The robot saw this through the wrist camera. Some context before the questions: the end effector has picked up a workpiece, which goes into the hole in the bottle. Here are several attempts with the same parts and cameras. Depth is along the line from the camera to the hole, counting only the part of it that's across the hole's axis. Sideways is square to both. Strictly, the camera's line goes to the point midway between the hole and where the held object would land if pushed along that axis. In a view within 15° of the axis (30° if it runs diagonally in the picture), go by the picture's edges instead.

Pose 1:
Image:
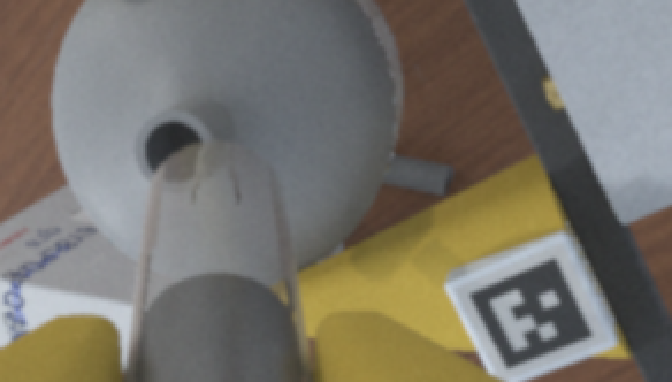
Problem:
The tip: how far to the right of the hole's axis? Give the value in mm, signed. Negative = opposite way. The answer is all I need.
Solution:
6

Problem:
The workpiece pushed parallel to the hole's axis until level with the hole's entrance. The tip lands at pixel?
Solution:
[216, 155]

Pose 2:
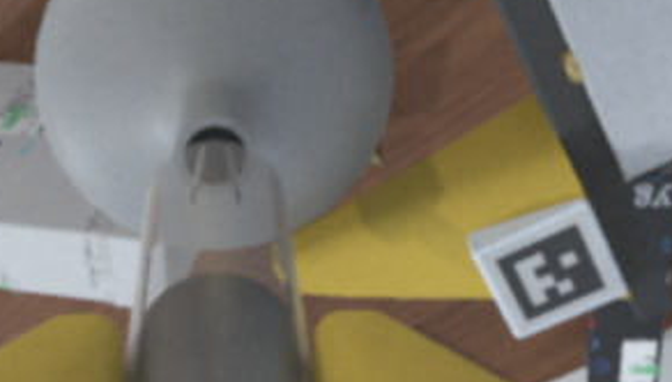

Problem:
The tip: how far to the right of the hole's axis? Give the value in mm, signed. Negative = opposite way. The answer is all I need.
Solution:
0

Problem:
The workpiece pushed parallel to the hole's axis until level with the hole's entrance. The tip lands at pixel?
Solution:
[215, 156]

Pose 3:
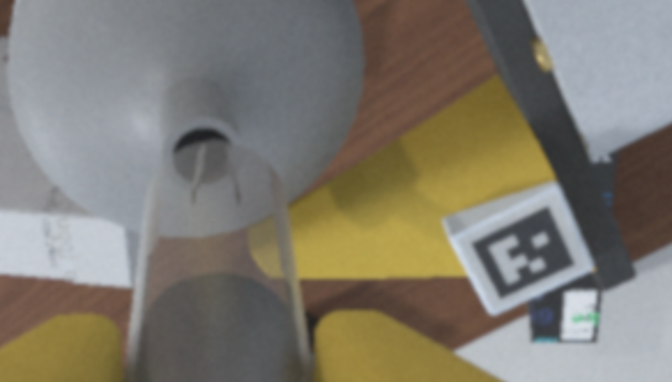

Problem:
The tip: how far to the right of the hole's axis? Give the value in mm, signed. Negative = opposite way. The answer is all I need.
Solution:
2

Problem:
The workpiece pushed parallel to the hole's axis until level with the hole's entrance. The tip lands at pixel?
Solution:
[214, 150]

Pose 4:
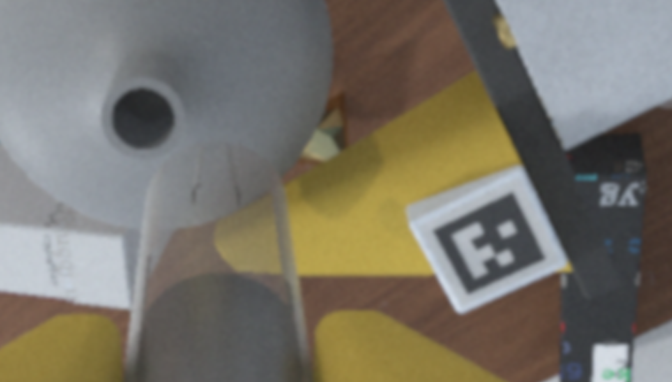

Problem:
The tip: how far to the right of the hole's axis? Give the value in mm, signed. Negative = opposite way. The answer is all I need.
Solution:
10

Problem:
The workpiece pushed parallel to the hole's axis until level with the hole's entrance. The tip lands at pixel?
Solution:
[215, 153]

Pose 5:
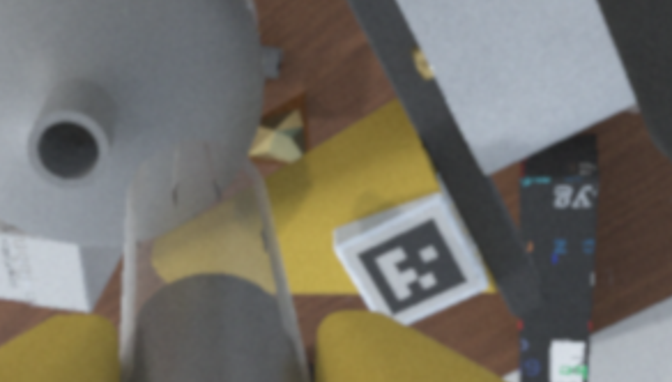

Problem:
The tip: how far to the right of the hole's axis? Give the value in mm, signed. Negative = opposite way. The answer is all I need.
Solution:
16

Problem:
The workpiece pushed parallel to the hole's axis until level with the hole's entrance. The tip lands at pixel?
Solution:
[193, 146]

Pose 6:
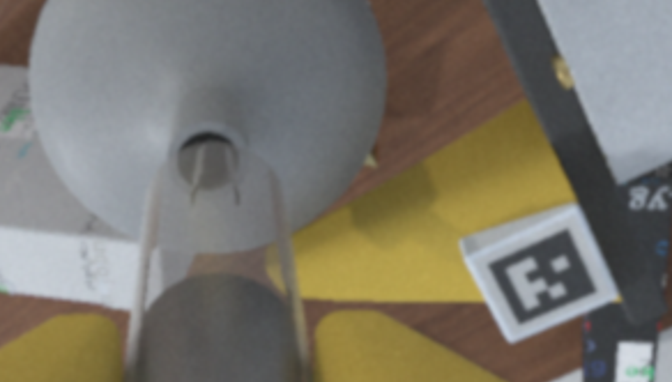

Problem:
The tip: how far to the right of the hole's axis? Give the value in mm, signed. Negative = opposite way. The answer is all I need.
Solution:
1

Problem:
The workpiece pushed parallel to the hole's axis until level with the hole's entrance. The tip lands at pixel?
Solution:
[214, 156]

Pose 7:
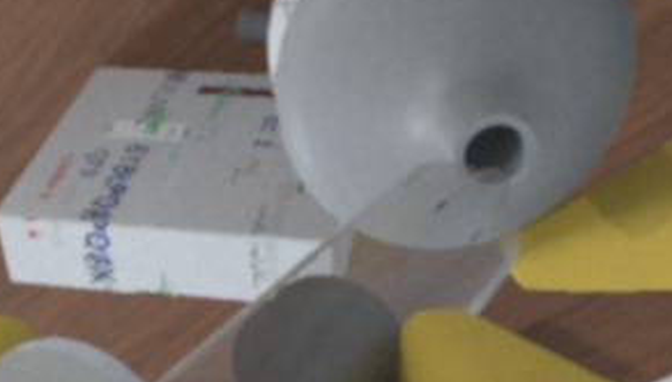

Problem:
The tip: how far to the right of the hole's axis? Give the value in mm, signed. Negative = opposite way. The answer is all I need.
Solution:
-2

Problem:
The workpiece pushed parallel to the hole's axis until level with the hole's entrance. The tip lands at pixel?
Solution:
[478, 161]

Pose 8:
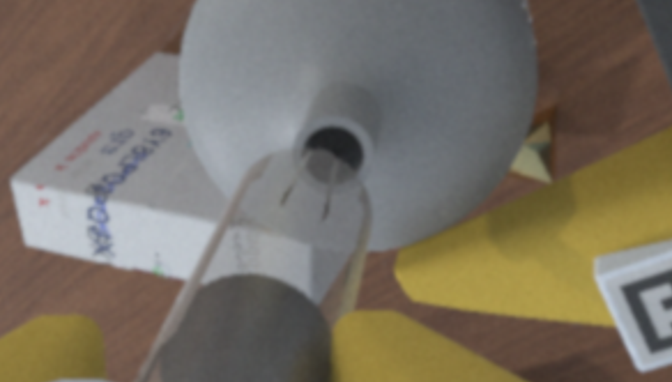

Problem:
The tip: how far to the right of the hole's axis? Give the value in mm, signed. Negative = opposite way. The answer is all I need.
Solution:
-1

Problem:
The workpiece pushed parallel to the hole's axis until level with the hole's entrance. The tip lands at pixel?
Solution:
[322, 157]
